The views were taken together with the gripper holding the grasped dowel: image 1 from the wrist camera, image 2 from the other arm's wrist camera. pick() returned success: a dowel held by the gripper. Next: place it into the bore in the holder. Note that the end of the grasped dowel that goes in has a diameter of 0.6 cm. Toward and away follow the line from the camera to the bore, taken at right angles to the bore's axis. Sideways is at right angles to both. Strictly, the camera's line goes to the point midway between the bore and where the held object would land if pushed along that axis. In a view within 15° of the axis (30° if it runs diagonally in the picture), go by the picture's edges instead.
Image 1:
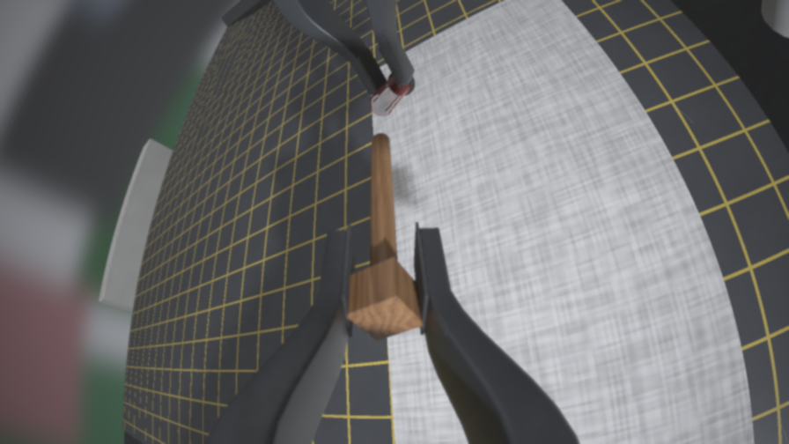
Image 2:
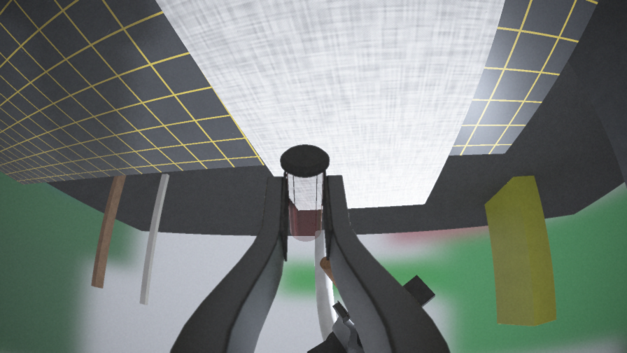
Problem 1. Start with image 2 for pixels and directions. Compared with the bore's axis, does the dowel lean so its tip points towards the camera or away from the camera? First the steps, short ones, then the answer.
Tip at (326, 262)
10 mm back along its center line: (333, 272)
If it were straight, that would be at (325, 276)
The difference has a component of 2.8 px away from the camera
At about 1.92 px/mm, that's 2.8 / 1.92 = 1.5 mm
Its tail end leans asin(1.5 / 10) = 9° that way, so its tip points towards the camera
Answer: Towards
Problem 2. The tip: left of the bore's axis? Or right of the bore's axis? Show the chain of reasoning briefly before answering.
Tip at (326, 262), bore at (305, 229)
Gap along the axis ≈ 25.4 mm
Pushed straight in, it lands at (330, 218)
Its miss has a component of 24.1 px right
Scale that way ≈ 3.04 px/mm
Offset = 24.1 / 3.04 = 7.9 mm
Answer: Right
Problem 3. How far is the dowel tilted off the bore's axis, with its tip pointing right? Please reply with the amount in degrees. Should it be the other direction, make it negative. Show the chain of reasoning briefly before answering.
Tip at (326, 262)
10 mm back along its center line: (333, 272)
If it were straight, that would be at (325, 276)
The difference has a component of 7.8 px right
At about 2.34 px/mm, that's 7.8 / 2.34 = 3.3 mm
Its tail end leans asin(3.3 / 10) = 19° that way, so its tip points left
Answer: -19
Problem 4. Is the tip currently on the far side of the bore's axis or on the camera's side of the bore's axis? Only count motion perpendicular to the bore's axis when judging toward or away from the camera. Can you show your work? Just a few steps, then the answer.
Image 2: tip at (326, 262), bore at (305, 229)
Image 1: tip at (380, 140), bore at (380, 105)
Let g be the gap along the axis, d the offset away from image 2's camera, and s the offset to the right in image 2
s ≈ 7.9 mm
In image 2 it looks 13.4 mm out along the axis: 0.67 g - 0.74 d + 0.05 s = 13.4
In image 1 it looks 8.0 mm across the axis (right is positive): 0.93 d + 0.36 s = 8.0
Solving: g = 25.5 mm, d = 5.5 mm
Answer: Far side
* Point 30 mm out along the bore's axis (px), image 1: (348, 141)
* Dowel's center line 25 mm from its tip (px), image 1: (381, 183)
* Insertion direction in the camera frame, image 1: [0.34, -0.65, 0.68]
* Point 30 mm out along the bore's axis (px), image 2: (306, 279)
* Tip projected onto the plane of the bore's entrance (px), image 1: (403, 110)
